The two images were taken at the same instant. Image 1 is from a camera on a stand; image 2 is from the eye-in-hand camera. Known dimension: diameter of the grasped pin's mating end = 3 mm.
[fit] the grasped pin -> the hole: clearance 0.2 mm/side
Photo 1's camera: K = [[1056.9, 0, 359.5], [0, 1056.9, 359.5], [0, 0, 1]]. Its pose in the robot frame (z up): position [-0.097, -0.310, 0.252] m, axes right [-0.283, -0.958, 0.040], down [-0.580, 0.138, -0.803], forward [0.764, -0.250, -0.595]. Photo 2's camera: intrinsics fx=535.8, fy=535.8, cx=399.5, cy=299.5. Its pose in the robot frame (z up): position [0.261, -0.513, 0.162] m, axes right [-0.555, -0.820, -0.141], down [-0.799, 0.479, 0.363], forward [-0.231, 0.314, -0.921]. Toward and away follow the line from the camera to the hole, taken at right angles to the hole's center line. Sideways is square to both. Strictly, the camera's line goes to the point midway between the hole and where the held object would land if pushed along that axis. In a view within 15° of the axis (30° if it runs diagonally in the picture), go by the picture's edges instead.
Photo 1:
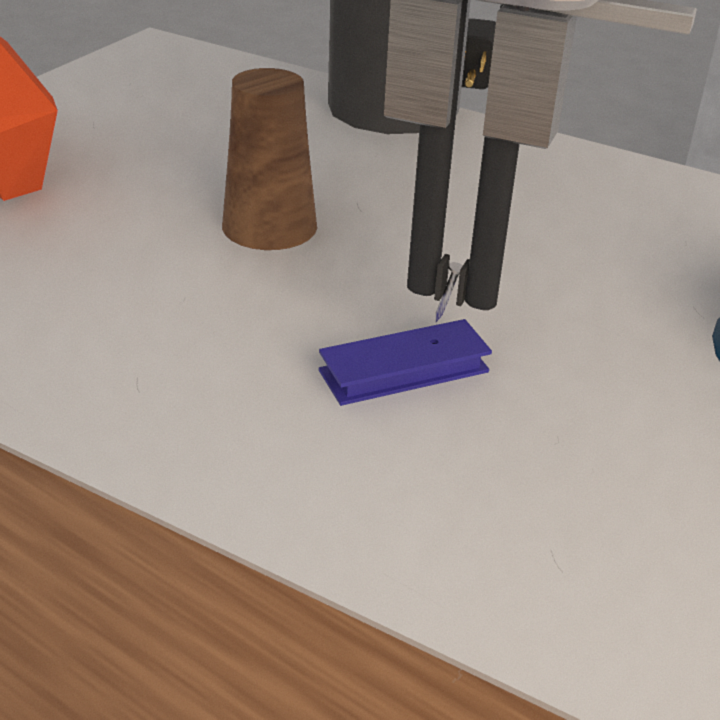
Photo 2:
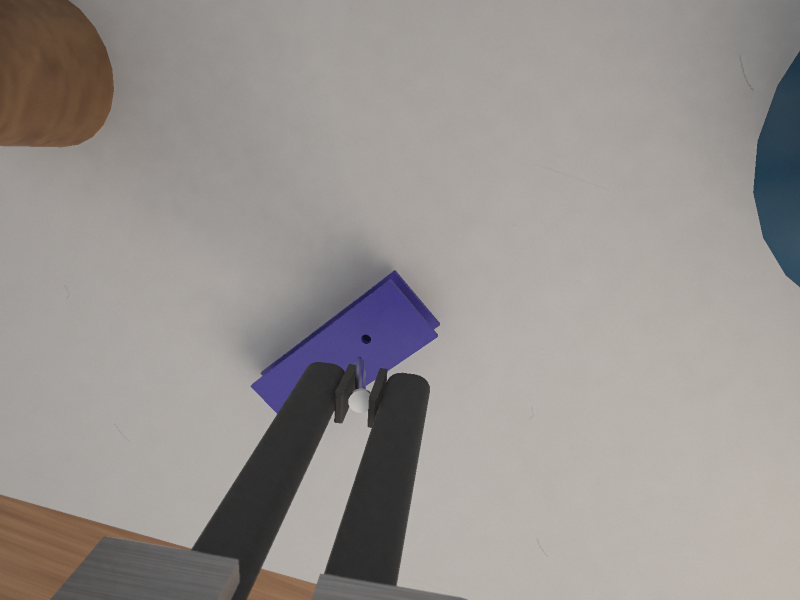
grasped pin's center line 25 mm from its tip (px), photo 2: [360, 398]
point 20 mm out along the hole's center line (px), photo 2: [352, 369]
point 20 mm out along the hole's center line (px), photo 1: [438, 299]
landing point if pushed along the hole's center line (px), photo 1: [433, 343]
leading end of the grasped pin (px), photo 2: [359, 356]
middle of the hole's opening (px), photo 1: [434, 341]
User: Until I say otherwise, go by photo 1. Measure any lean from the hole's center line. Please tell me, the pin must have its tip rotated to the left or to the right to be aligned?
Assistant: To the right.
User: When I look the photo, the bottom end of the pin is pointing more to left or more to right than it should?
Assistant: left
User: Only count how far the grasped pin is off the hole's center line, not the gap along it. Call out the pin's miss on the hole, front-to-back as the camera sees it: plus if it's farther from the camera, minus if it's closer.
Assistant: -1 mm
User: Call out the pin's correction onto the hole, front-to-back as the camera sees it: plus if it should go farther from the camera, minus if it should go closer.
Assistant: +1 mm
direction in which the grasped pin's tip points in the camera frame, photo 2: [-0.09, -0.33, 0.94]
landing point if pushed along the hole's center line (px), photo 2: [366, 342]
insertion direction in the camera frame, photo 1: [-0.04, 0.80, 0.60]
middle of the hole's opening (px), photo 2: [366, 339]
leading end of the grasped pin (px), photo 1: [435, 322]
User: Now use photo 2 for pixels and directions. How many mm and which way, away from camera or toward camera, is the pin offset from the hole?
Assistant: 1 mm away from the camera.
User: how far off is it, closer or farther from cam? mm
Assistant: farther, 1 mm
